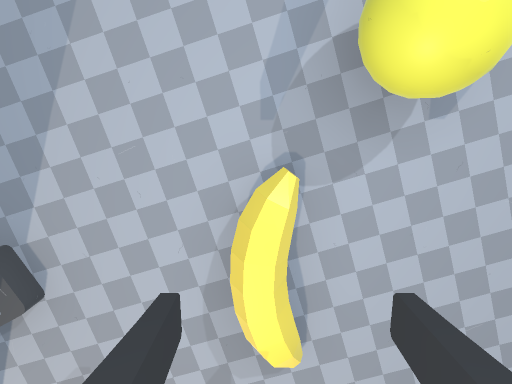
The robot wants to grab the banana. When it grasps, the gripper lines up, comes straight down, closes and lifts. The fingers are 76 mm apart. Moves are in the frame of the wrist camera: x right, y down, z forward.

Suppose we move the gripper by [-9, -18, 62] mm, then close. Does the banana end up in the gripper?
Yes.

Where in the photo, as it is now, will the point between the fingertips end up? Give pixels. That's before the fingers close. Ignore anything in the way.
[260, 237]
